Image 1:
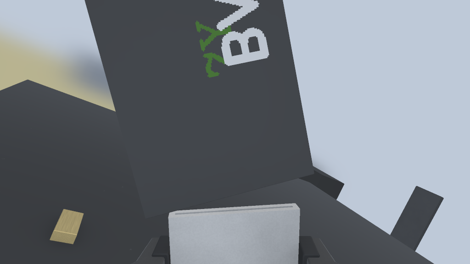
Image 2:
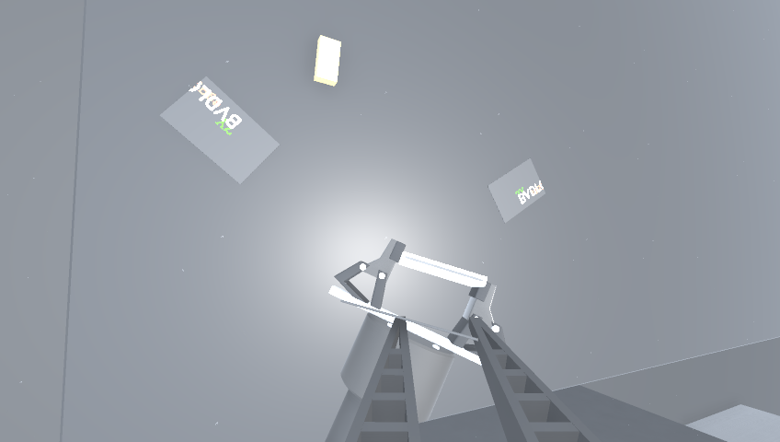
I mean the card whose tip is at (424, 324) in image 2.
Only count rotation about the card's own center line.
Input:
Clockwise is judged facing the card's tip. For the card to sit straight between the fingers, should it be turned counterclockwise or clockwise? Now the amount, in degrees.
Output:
clockwise, 15.3 deg
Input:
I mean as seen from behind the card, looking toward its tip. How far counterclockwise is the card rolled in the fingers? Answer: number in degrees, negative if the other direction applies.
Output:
-15.3
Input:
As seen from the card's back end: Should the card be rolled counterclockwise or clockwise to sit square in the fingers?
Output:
counterclockwise
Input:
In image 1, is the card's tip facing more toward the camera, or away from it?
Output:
away
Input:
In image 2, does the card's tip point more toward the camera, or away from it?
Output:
away
